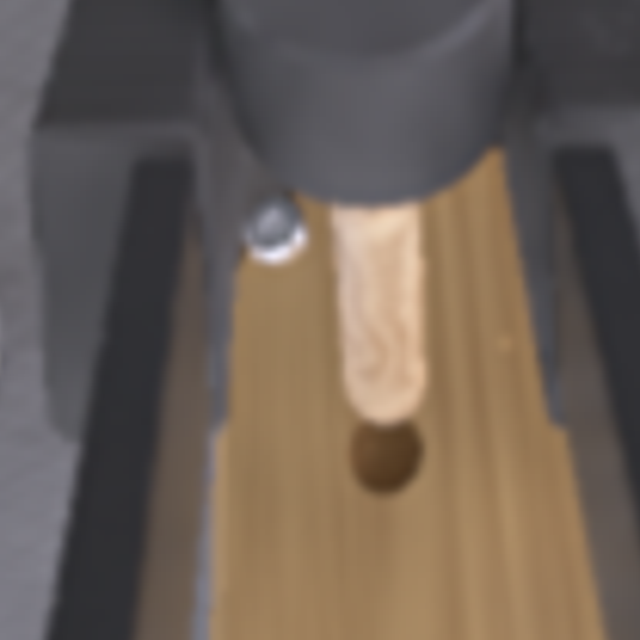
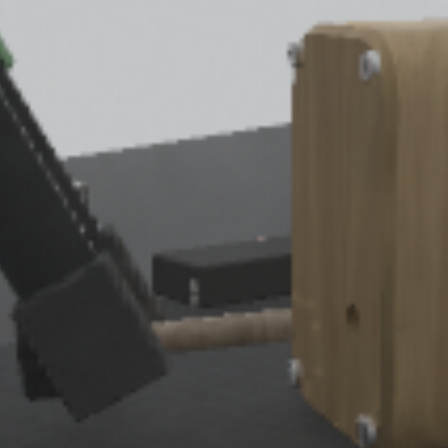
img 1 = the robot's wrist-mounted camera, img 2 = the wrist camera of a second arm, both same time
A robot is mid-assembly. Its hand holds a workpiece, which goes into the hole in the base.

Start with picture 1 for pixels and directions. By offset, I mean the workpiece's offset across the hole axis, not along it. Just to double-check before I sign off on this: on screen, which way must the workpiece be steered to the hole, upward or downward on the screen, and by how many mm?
Downward, 0.7 mm

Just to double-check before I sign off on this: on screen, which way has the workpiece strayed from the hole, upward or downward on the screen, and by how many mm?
Upward, 0.7 mm

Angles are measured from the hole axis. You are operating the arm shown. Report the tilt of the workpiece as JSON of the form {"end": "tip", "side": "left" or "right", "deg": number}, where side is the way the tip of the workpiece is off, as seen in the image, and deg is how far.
{"end": "tip", "side": "left", "deg": 14}

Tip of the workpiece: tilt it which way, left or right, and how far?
14° to the right

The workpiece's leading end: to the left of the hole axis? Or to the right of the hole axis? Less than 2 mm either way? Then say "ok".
right

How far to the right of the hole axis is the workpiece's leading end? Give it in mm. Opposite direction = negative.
2.5

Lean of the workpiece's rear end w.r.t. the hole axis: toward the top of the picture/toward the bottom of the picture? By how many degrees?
up, 5°

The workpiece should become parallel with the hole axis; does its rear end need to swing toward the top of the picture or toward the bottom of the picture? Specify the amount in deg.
down, 5°

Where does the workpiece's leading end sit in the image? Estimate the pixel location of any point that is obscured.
[384, 380]

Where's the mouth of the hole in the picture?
[386, 451]

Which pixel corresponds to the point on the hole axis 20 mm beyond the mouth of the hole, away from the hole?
[301, 327]

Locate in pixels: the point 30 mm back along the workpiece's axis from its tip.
[369, 97]

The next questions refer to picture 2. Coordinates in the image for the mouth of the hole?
[352, 320]

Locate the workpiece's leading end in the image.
[291, 324]

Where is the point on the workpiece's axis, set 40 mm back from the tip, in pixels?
[44, 350]

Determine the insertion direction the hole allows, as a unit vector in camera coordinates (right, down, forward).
[0.97, -0.06, 0.22]

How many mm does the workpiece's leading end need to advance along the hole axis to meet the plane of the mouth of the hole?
9.5 mm

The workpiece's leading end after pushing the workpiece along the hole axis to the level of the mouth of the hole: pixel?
[347, 320]

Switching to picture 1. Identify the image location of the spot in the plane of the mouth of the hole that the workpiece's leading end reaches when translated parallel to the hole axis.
[420, 436]
